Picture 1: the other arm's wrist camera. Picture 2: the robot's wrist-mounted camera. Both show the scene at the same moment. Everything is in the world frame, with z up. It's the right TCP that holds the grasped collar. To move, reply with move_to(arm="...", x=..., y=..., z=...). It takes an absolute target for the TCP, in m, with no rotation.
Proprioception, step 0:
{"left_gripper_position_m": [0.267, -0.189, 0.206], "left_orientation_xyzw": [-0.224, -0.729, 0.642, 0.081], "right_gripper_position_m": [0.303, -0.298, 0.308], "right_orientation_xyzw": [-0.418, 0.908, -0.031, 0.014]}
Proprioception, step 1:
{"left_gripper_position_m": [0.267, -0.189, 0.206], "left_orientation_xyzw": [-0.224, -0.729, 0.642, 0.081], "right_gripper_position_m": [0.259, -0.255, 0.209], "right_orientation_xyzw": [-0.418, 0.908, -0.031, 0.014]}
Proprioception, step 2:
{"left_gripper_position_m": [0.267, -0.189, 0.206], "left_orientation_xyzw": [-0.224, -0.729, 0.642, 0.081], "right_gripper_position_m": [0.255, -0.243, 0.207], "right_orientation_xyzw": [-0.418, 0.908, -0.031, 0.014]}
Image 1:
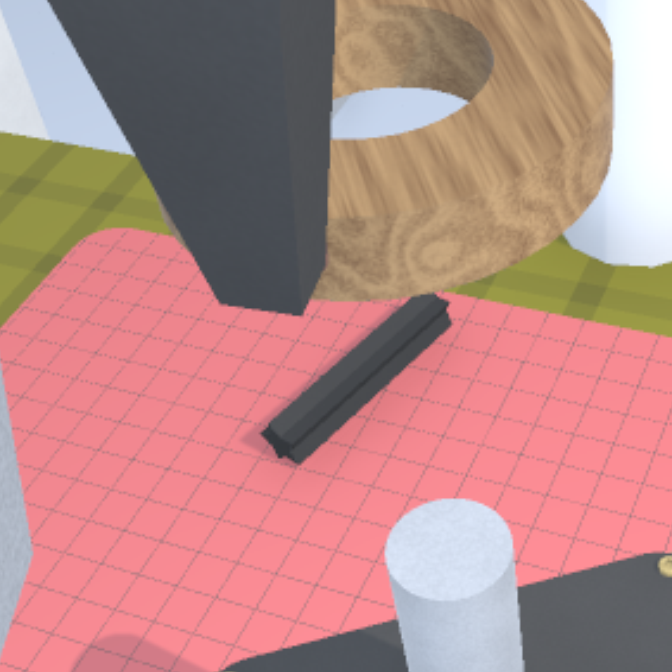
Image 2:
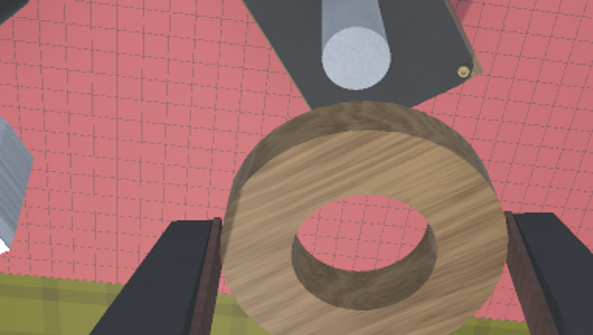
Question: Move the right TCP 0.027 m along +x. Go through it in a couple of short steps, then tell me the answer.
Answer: Now at [0.255, -0.243, 0.207]
Move by [0.027, 0.000, 0.000]
x: 0.255 + 0.027 = 0.282
y: -0.243 + 0.000 = -0.243
z: 0.207 + 0.000 = 0.207
Final answer: move_to(arm="right", x=0.282, y=-0.243, z=0.207)
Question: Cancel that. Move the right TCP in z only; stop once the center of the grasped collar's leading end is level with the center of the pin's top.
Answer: move_to(arm="right", x=0.255, y=-0.243, z=0.127)
